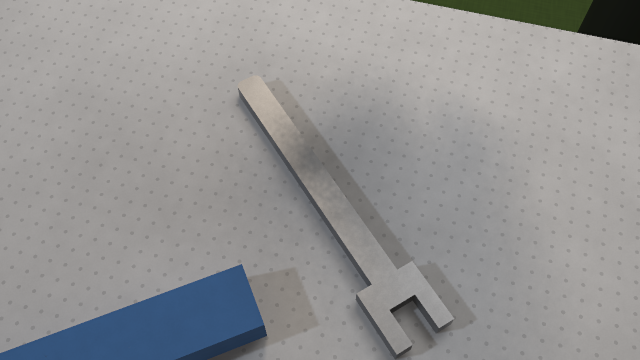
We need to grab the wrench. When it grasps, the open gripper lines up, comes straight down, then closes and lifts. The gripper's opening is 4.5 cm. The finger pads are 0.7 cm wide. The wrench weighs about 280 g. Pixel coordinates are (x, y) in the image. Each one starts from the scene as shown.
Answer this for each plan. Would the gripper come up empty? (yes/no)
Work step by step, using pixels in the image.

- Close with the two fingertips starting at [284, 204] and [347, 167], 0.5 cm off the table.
Way in: clear.
The fingers overlap it by 0.5 cm from their tips.
Width at the pads: 1.6 cm
Once gripped, the pads press on it head-on.
Weight: about 280 g
Center of mass: [334, 208], 1.9 cm horizontally from the middle of where it's gripped
The pads can hold that.
Answer: no

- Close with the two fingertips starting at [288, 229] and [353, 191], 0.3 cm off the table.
Way in: clear.
The fingers overlap it by 0.6 cm from their tips.
Width at the pads: 1.6 cm
Once gripped, the pads press on it head-on.
Weight: about 280 g
Center of mass: [334, 208], 0.4 cm horizontally from the middle of where it's gripped
The pads can hold that.
Answer: no

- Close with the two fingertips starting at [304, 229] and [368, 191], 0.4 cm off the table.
Way in: clear.
The fingers overlap it by 0.6 cm from their tips.
Width at the pads: 1.6 cm
Once gripped, the pads press on it head-on.
Weight: about 280 g
Center of mass: [334, 208], 0.1 cm horizontally from the middle of where it's gripped
The pads can hold that.
Answer: no

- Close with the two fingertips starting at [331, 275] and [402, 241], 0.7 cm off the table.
Way in: clear.
The fingers overlap it by 0.3 cm from their tips.
Width at the pads: 1.6 cm
Once gripped, the pads press on it head-on.
Weight: about 280 g
Center of mass: [334, 208], 3.7 cm horizontally from the middle of where it's gripped
The pads can hold that.
Answer: no

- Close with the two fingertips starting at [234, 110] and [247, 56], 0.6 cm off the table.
Way in: clear.
The fingers overlap it by 0.4 cm from their tips.
They only catch its edge, so the first finger pushes it aside.
Answer: yes

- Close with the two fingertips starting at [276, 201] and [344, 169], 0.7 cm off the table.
Way in: clear.
The fingers overlap it by 0.3 cm from their tips.
Width at the pads: 1.6 cm
Once gripped, the pads press on it head-on.
Weight: about 280 g
Center of mass: [334, 208], 1.9 cm horizontally from the middle of where it's gripped
The pads can hold that.
Answer: no
